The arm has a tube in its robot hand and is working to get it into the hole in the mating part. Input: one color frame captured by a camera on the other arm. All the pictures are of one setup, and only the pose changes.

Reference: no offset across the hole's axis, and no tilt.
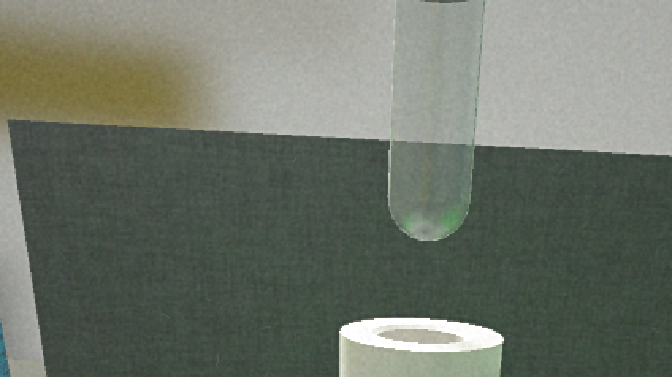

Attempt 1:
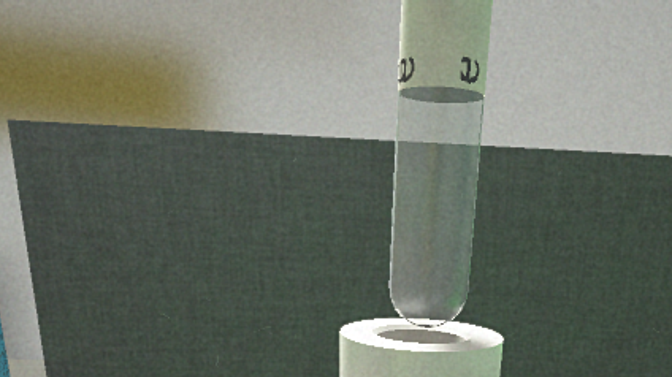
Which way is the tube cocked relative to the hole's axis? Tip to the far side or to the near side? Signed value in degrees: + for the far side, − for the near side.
0
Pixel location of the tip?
x=426, y=326

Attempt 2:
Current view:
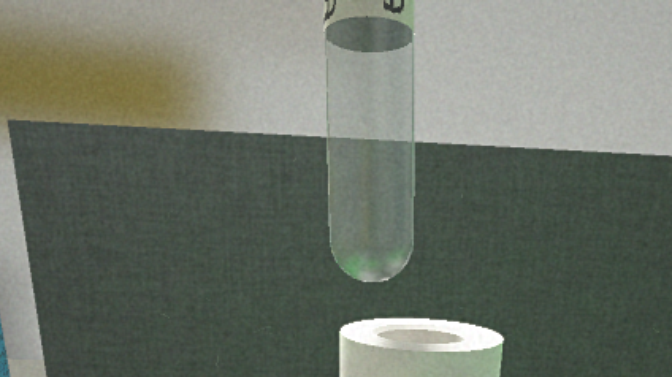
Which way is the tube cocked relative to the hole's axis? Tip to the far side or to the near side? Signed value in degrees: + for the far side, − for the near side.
-6
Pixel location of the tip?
x=372, y=281

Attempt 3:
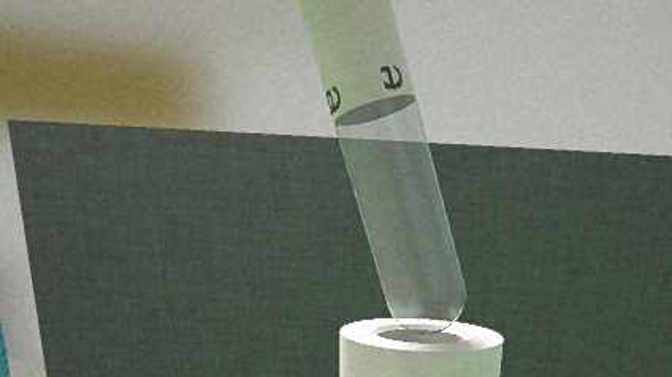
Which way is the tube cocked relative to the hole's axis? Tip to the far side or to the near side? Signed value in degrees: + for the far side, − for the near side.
-1
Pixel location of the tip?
x=436, y=331
